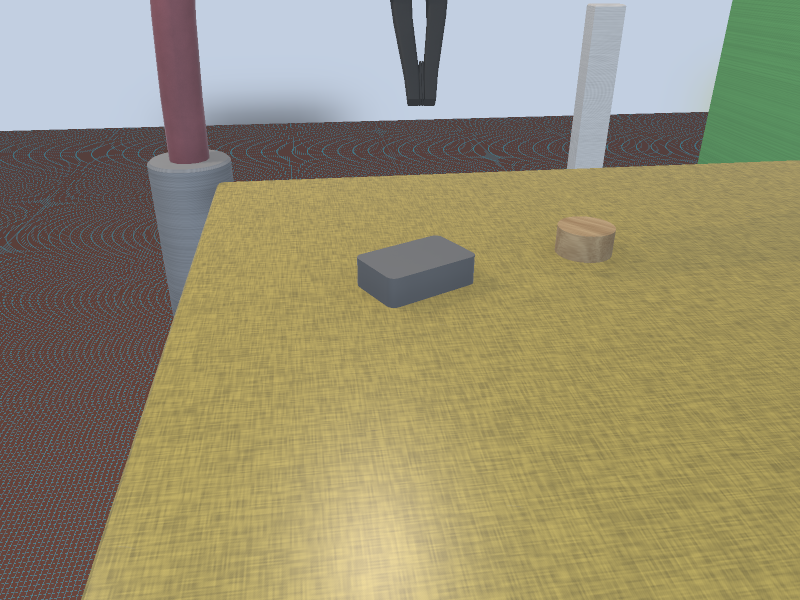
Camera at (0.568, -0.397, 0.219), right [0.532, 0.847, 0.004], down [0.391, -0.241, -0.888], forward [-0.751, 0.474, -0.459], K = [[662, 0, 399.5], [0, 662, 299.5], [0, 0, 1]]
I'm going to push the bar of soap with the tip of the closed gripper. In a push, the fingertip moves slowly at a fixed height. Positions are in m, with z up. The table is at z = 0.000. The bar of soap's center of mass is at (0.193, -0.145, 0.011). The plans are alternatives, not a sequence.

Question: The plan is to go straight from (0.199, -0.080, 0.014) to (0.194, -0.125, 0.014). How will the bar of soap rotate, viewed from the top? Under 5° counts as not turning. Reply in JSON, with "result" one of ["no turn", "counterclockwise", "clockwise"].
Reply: {"result": "no turn"}

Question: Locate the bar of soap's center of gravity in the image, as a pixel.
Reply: (416, 269)

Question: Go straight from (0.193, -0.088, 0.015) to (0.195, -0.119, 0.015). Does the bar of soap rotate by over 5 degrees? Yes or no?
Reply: No

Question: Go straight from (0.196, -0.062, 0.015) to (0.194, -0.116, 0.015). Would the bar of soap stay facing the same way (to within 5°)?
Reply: Yes.
